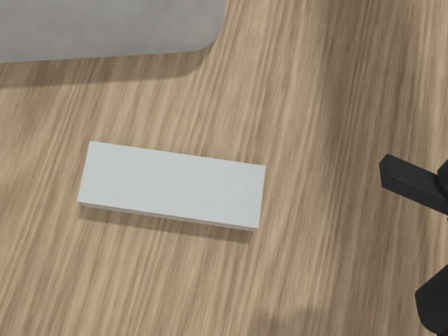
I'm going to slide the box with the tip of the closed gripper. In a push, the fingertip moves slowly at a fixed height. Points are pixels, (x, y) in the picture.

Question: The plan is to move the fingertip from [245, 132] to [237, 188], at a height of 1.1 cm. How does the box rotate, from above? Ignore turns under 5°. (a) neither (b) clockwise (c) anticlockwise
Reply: b
